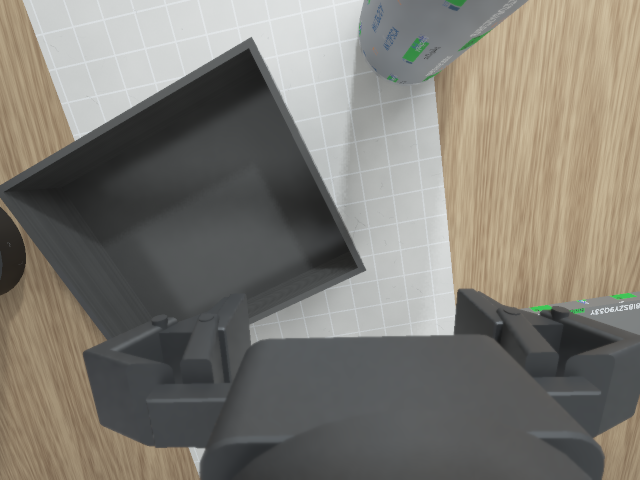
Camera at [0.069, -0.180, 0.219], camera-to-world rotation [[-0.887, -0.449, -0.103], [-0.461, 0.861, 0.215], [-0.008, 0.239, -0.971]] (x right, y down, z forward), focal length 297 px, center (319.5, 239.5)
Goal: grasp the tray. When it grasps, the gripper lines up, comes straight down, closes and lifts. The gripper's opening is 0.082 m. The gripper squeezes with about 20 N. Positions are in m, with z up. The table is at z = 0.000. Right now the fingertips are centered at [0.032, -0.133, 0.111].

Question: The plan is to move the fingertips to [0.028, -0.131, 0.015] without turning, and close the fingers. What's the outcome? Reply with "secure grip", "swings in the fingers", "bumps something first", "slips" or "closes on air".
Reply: swings in the fingers

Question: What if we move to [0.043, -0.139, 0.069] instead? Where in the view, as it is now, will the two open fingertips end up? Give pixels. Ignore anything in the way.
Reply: [253, 264] and [407, 260]

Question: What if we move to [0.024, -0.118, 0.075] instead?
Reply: [267, 317] and [421, 313]

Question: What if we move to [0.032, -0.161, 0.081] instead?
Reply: [288, 243] and [460, 238]
